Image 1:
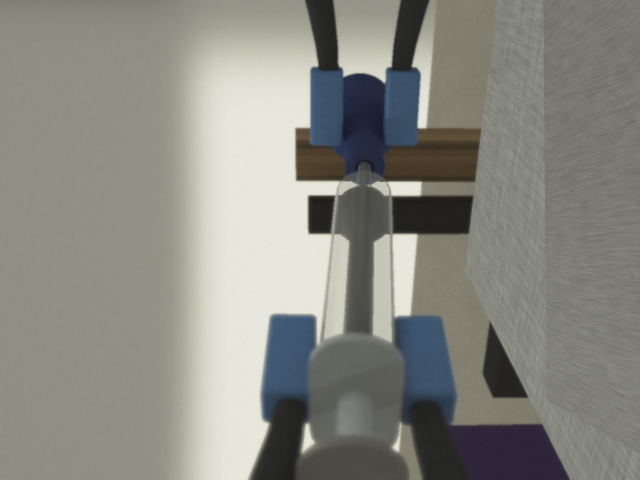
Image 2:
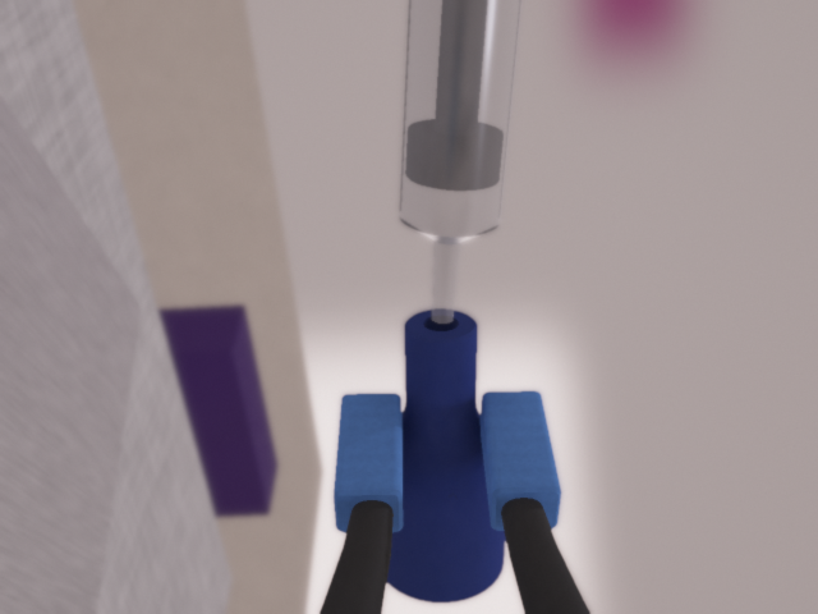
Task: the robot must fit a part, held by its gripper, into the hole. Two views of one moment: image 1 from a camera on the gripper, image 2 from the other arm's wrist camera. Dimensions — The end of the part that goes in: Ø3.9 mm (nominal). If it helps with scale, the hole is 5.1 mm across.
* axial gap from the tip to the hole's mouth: 1.3 mm

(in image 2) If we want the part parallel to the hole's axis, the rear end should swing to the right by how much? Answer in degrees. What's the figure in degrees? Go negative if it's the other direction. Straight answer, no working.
-3.5

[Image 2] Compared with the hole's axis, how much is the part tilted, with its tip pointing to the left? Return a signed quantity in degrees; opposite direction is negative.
3.5
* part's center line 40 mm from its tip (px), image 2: (463, 21)
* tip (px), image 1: (364, 167)
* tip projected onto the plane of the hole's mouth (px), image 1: (364, 165)

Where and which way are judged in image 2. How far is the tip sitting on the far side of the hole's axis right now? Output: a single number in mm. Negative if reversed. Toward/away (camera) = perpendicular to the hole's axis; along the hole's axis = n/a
-1.1

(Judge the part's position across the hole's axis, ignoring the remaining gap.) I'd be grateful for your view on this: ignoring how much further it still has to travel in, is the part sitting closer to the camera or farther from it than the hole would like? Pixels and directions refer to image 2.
closer
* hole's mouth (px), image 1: (364, 168)
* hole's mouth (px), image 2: (441, 323)
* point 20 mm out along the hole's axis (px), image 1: (368, 208)
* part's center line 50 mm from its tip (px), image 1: (360, 283)
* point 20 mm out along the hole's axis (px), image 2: (441, 187)
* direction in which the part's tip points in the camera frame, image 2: [-0.05, 0.90, 0.43]
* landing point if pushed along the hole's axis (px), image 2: (442, 326)
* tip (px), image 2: (442, 318)

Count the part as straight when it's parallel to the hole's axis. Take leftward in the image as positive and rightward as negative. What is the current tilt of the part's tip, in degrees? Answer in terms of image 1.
-3.5°
